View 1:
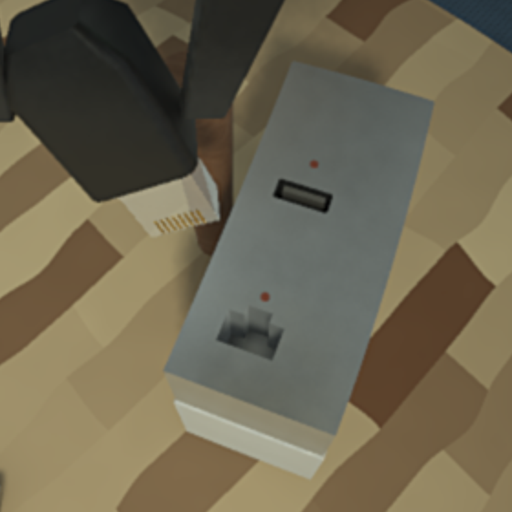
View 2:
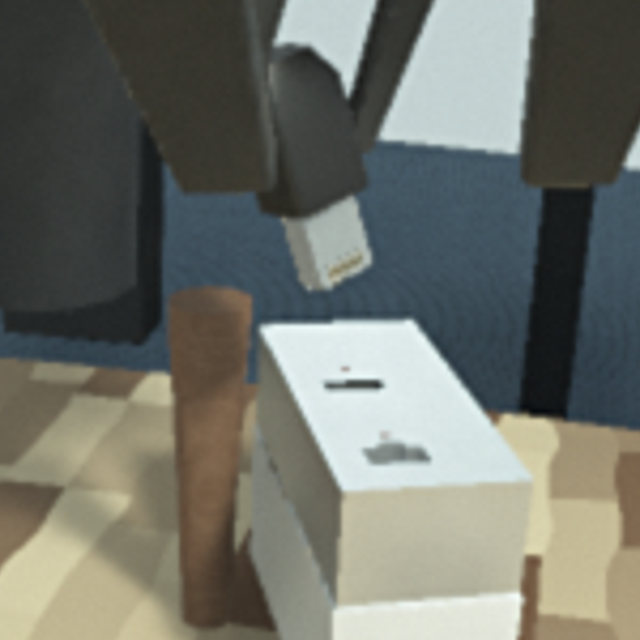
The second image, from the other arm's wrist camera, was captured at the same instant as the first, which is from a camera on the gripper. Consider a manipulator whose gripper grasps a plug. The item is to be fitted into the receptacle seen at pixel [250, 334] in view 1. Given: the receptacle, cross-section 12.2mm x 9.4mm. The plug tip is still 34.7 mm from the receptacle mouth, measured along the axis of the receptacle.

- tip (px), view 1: [184, 212]
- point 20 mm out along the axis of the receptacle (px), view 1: [249, 296]
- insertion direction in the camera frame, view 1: [0.22, 0.36, 0.90]
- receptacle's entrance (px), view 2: [396, 455]
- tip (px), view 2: [337, 274]
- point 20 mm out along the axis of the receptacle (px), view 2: [404, 357]
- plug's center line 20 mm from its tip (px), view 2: [308, 173]
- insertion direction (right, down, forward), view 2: [-0.07, 0.86, 0.51]
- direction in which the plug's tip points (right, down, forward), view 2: [0.24, 0.79, 0.57]
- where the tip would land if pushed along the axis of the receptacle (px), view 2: [327, 448]
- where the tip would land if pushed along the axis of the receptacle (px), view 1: [201, 295]
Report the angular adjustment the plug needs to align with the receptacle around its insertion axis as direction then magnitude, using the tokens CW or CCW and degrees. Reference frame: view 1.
CW 26
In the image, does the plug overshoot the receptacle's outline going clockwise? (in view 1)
No.
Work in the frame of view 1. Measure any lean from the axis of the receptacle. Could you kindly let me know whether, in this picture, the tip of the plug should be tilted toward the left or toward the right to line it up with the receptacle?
The tip should be tilted toward the left.
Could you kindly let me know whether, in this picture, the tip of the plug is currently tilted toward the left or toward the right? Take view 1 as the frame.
The tip is tilted toward the right.
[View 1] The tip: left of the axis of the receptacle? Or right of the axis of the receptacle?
left
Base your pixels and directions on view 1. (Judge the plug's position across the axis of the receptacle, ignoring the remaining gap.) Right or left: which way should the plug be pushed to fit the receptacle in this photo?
It should be pushed to the right.
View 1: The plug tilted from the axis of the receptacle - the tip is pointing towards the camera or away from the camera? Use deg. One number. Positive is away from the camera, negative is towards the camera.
-9
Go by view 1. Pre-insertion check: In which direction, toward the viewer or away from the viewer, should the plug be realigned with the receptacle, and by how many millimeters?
Toward the viewer, 9.6 mm
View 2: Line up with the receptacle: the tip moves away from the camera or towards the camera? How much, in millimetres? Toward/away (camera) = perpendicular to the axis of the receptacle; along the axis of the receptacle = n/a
0.9 mm towards
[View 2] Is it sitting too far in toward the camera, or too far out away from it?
Too far out away from it
